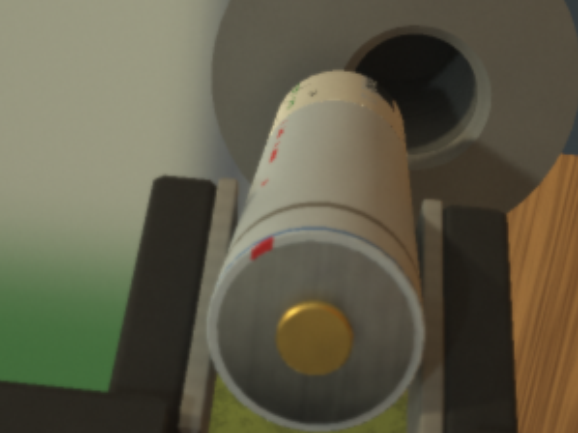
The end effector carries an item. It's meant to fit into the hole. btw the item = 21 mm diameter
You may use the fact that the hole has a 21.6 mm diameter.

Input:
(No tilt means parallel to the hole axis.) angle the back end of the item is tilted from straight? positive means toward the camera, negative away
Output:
+6°
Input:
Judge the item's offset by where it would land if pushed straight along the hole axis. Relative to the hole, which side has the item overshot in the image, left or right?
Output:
Left
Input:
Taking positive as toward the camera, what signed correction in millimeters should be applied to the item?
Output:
+2.6 mm
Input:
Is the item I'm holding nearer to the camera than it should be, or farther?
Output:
It's farther than it should be.
